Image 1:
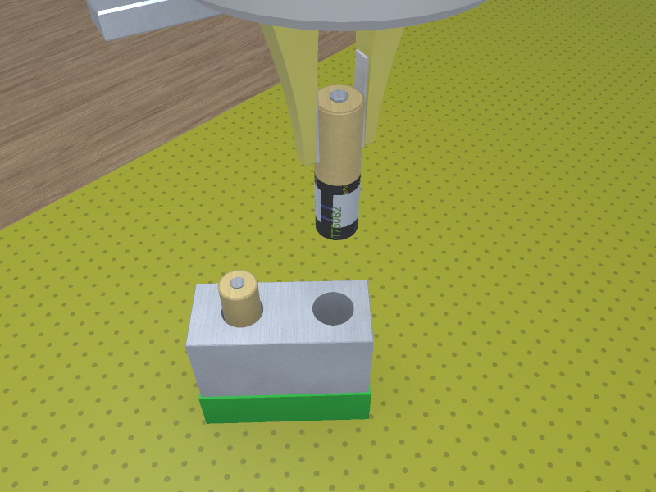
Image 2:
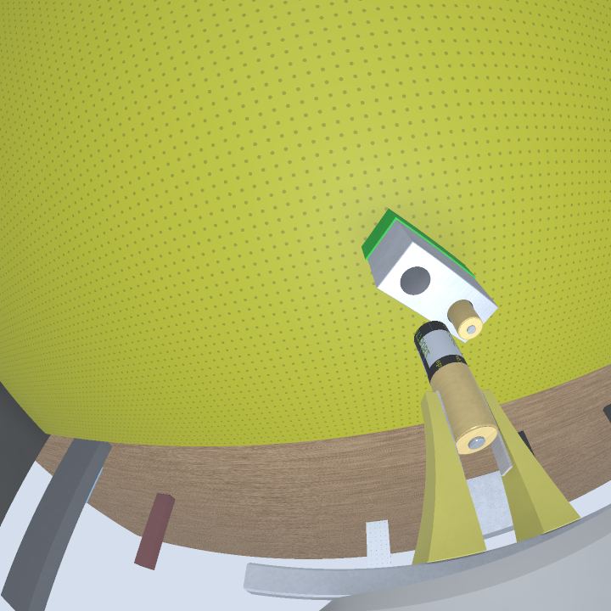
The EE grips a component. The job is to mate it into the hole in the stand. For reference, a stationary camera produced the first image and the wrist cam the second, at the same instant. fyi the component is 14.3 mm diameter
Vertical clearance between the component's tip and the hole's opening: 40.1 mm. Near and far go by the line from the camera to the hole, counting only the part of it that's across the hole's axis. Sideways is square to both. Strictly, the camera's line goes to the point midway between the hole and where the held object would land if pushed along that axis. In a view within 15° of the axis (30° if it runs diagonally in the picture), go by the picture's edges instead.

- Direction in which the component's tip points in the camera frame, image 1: [-0.01, 0.67, 0.74]
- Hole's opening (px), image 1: (333, 308)
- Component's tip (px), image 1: (336, 225)
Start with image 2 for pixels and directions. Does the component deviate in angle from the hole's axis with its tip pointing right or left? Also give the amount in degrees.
1.2° left
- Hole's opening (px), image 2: (415, 281)
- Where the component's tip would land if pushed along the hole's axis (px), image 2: (408, 286)
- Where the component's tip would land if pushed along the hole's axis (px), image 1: (335, 299)
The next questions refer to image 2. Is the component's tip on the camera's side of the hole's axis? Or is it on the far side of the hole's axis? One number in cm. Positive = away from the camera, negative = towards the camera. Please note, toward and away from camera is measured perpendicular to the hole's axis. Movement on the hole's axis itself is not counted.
0.1
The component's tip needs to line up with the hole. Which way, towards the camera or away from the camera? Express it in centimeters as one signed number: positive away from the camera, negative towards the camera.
-0.1
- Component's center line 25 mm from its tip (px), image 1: (337, 168)
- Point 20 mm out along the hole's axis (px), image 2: (426, 302)
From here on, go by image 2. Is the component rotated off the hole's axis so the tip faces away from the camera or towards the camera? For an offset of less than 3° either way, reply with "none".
none
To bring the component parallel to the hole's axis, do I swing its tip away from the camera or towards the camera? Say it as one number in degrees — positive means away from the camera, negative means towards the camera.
-0.7
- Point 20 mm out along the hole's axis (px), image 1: (333, 274)
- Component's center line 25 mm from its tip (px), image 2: (451, 379)
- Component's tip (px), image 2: (431, 335)
